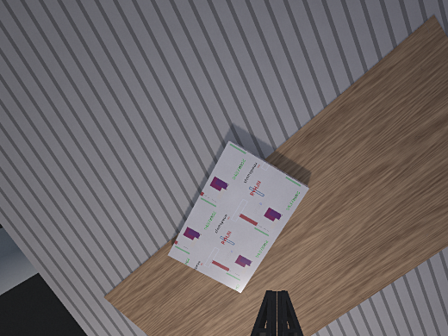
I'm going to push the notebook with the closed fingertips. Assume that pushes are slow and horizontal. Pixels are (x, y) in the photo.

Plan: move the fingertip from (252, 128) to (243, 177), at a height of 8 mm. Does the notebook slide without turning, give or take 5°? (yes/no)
yes
